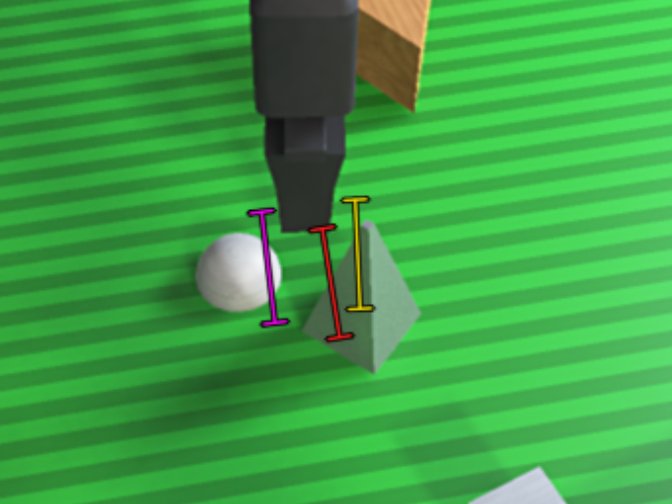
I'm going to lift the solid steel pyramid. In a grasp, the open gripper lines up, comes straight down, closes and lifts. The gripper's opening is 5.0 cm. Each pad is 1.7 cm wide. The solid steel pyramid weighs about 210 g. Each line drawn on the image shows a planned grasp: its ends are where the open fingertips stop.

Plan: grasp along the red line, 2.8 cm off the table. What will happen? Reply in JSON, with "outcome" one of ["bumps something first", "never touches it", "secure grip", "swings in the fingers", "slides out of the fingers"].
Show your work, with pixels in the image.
Open fingertips: [322, 228] and [339, 337]
Way in: clear.
The fingers overlap it by 3.1 cm from their tips.
They meet a corner or a slope.
That's too steep for friction to hold.
Answer: {"outcome": "slides out of the fingers"}
